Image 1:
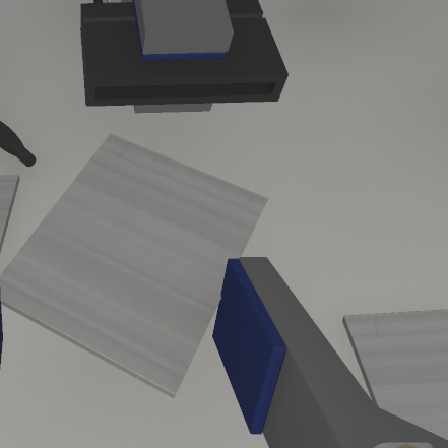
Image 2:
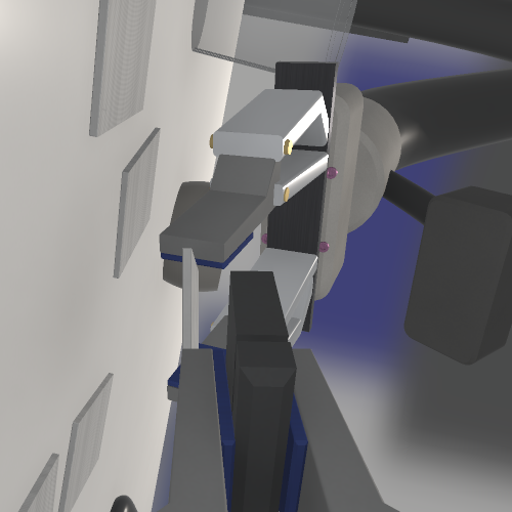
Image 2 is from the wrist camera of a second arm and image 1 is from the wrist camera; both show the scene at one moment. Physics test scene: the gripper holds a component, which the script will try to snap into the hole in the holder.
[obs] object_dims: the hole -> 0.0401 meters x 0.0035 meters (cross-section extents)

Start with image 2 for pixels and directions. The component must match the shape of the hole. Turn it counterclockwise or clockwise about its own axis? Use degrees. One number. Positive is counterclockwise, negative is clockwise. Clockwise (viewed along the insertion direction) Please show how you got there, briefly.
Across its leading end, its midline runs from [186, 247] to [187, 425]
Matched to the hole, that would run from [189, 247] to [184, 425]
So it's rolled about 2° clockwise
Answer: +2
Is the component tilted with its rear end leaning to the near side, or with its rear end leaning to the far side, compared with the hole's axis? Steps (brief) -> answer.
Leading end at [186, 335]
50 mm back along its center line: [195, 333]
If it were straight, that would be at [191, 245]
The difference has a component of 76.7 px to the far side
At about 2.93 px/mm, that's 76.7 / 2.93 = 26.2 mm
Its rear end leans asin(26.2 / 50) = 32° that way, so its leading end points to the near side
Answer: Far side
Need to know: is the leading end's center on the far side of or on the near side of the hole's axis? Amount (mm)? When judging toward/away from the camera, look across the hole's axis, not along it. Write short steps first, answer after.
Image 2: leading end at [186, 335], hole at [244, 371]
Image 1: leading end at [185, 167], hole at [184, 90]
Let g be the gap along the axis, d the offset away from image 2's camera, and s the offset to the right in image 2
s ≈ -11.7 mm
In image 2 it looks 8.9 mm out along the axis: 0.59 g - 0.8 d - 0.07 s = 8.9
In image 1 it looks -3.6 mm across the axis (right is positive): -0.92 d + 0.38 s = -3.6
Solving: g = 12.4 mm, d = -0.9 mm
Answer: Near side, 0.9 mm
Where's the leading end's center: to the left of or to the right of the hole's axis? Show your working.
Leading end at [186, 335], hole at [244, 371]
Gap along the axis ≈ 12.3 mm
Pushed straight in, it lands at [185, 369]
Its miss has a component of 59.0 px left
Scale that way ≈ 5.04 px/mm
Offset = 59.0 / 5.04 = 11.7 mm
Answer: Left
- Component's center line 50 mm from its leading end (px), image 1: [78, 338]
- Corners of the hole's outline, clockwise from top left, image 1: [95, 87], [276, 82], [271, 94], [95, 99]
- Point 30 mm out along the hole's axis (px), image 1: [208, 193]
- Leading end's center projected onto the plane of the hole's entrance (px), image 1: [177, 129]
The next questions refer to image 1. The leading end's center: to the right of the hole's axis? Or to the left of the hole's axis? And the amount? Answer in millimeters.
Left, 3.4 mm
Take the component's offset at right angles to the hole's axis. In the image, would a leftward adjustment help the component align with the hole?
No
